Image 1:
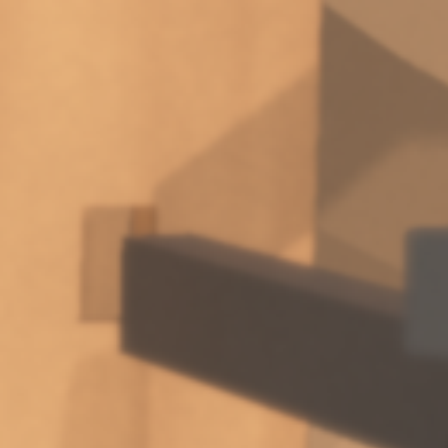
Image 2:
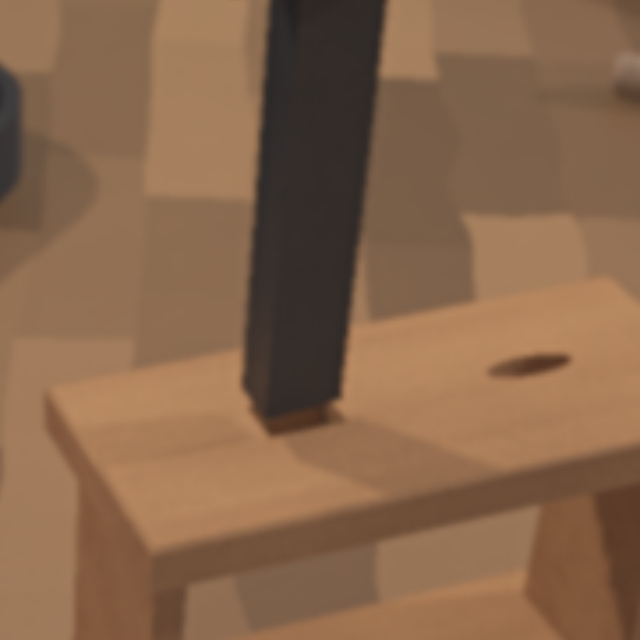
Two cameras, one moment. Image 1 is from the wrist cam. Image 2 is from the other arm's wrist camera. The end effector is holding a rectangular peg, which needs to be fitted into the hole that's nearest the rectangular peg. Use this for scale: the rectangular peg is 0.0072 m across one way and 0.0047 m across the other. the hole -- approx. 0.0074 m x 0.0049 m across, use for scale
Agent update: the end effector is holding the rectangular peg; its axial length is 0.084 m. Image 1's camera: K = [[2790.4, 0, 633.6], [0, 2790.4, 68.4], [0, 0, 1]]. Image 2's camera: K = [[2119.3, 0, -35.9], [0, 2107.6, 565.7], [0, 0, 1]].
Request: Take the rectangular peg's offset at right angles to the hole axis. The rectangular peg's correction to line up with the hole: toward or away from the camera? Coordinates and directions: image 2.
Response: Away
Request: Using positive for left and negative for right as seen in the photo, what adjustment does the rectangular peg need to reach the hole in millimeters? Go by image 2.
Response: -1 mm
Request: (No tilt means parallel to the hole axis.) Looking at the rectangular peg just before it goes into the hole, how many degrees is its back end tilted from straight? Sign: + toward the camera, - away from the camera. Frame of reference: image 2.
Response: +6°
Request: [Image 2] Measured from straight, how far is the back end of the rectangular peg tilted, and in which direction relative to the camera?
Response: 6°, toward the camera
